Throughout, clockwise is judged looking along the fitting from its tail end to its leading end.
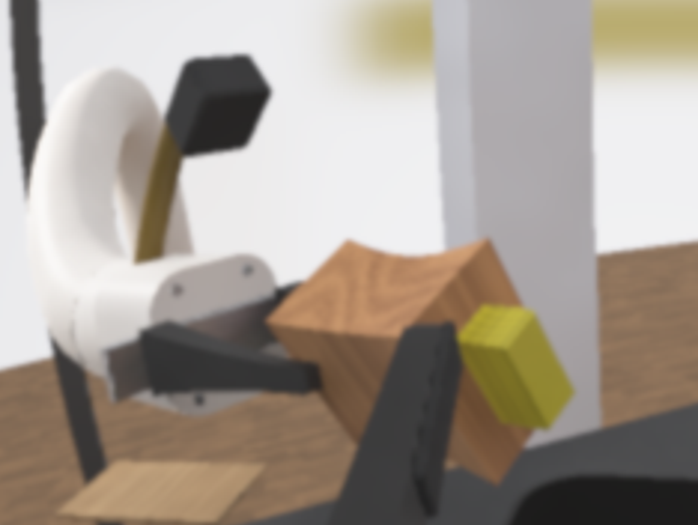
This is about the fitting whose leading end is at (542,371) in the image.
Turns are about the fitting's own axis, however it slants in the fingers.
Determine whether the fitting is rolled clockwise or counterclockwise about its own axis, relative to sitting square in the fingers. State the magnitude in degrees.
27° clockwise
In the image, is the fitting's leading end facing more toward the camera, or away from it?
Toward
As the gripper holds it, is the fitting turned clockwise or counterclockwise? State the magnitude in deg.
27° clockwise
